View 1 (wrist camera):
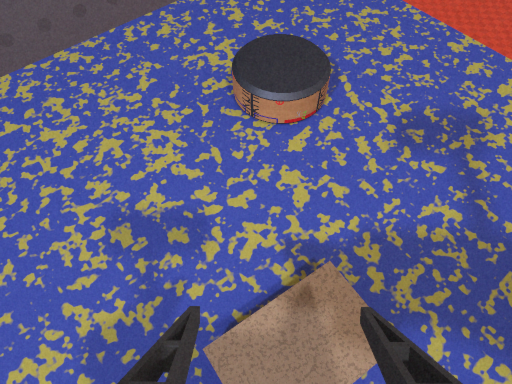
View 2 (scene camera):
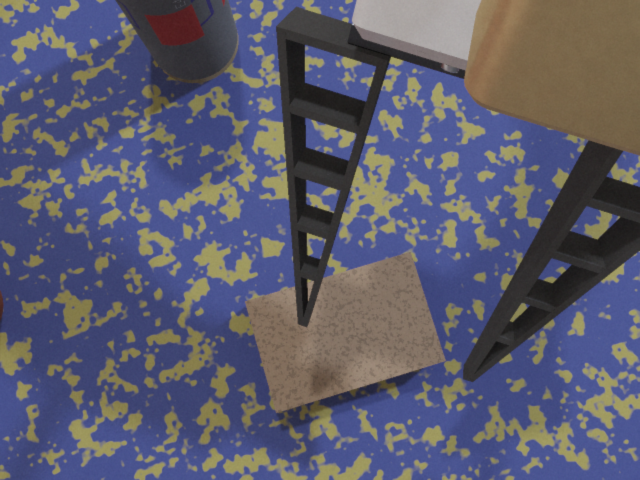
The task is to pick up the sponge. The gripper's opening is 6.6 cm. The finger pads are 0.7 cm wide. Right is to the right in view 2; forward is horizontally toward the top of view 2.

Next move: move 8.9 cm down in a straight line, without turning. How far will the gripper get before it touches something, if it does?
About 6.1 cm
